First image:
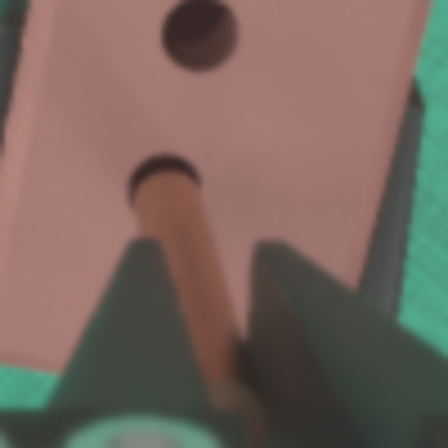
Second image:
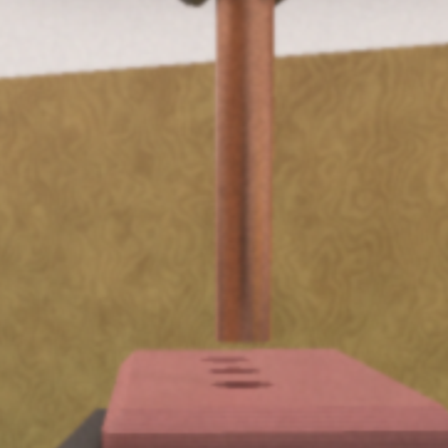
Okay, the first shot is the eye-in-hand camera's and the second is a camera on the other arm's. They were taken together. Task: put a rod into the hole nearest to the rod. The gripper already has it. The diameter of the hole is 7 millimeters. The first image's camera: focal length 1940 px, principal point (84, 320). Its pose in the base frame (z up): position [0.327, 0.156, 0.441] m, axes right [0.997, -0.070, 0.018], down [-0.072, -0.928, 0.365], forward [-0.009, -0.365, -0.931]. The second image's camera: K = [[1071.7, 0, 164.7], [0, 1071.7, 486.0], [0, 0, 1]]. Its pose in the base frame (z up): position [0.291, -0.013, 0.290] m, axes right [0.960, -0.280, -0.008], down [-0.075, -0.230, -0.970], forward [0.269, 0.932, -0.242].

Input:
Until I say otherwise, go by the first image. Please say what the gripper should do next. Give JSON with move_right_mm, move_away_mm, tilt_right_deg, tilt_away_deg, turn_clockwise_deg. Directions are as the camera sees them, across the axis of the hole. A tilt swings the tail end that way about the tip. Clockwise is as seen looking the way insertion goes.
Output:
{"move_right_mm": 0.0, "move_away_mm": 0.0, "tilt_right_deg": 0, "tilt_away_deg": 0, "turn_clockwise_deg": 0}
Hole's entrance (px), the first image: (164, 190)
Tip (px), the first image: (168, 205)
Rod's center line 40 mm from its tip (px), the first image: (205, 367)
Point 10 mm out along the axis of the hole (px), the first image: (172, 222)
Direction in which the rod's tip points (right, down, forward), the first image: [-0.02, -0.34, 0.94]
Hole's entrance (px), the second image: (242, 384)
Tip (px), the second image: (242, 340)
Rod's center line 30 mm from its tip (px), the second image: (244, 59)
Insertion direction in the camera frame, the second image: [0.01, 0.98, 0.21]
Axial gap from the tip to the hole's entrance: 5 mm
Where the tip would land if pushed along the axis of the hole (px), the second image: (242, 384)
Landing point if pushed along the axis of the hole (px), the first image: (164, 190)
